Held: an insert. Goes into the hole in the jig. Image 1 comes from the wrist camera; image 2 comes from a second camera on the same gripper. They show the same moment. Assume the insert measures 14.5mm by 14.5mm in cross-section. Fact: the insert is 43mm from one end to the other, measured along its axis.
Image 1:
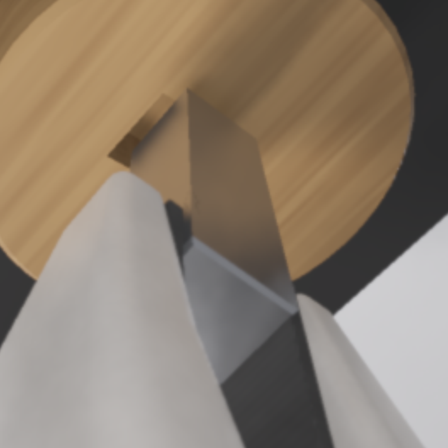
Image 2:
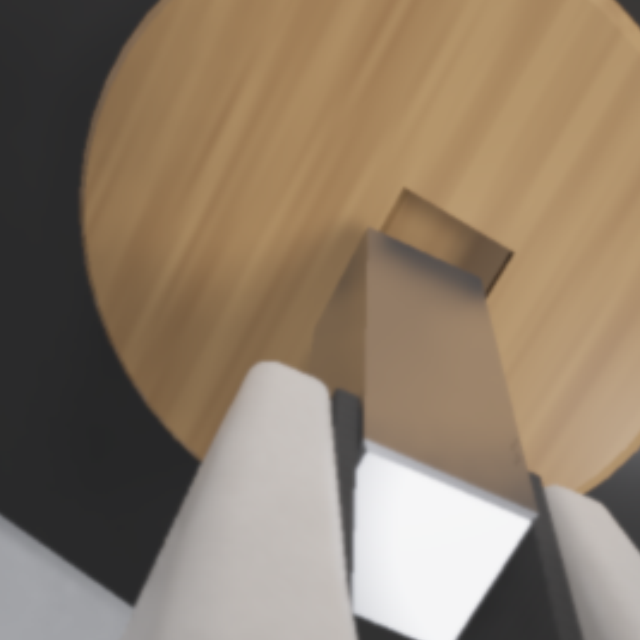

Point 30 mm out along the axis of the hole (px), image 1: x=210, y=280

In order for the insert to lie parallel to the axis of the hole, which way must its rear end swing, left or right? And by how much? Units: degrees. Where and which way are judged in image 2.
Left, 13.3°

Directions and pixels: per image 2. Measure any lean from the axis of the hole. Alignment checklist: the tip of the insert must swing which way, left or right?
right
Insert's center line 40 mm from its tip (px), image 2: x=407, y=530
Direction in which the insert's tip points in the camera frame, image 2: [0.03, -0.30, 0.95]
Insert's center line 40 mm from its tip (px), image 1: x=202, y=304
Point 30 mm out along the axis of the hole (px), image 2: x=368, y=363
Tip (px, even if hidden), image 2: x=396, y=301

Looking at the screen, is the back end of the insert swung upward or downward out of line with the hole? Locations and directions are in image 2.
downward

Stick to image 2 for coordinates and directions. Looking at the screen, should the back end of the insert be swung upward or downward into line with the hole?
upward
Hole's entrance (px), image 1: x=168, y=144
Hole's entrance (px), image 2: x=428, y=271
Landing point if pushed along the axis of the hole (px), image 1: x=189, y=132
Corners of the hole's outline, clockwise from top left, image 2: x=403, y=186, x=515, y=252, x=452, y=355, x=345, y=289

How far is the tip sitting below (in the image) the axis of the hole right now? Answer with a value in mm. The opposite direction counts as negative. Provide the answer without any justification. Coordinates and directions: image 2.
+2.9

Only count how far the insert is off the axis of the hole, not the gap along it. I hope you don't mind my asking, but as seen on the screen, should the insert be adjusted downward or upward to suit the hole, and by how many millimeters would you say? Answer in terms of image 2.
Upward, 2.9 mm
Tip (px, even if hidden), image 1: x=193, y=143

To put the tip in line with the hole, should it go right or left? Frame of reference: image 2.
Right

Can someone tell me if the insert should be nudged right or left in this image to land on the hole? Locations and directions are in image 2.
It should be nudged right.

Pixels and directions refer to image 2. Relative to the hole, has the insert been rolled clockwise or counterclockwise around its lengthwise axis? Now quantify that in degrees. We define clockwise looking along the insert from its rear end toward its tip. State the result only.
Counterclockwise, 1.4°

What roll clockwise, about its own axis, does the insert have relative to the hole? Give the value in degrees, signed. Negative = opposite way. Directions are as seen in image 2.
-1.4
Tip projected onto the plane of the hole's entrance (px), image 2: x=402, y=293
